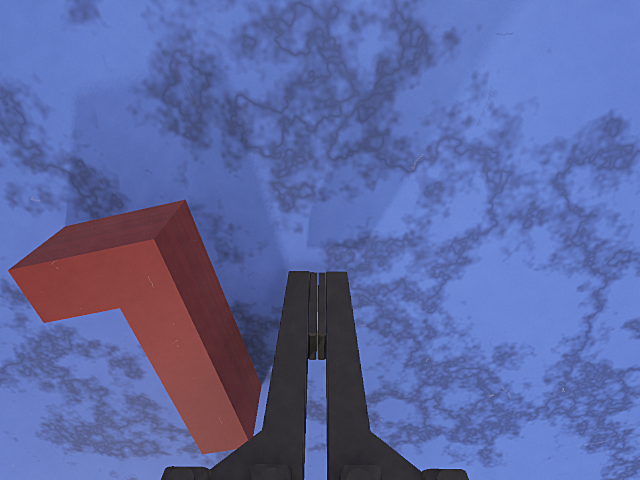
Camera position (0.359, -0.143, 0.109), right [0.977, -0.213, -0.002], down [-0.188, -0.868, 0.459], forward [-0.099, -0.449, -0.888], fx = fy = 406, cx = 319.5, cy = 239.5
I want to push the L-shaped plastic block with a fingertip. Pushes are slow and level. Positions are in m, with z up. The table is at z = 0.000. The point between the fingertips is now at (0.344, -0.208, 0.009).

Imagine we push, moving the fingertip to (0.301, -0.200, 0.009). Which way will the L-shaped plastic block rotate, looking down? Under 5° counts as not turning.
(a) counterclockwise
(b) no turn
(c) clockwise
a
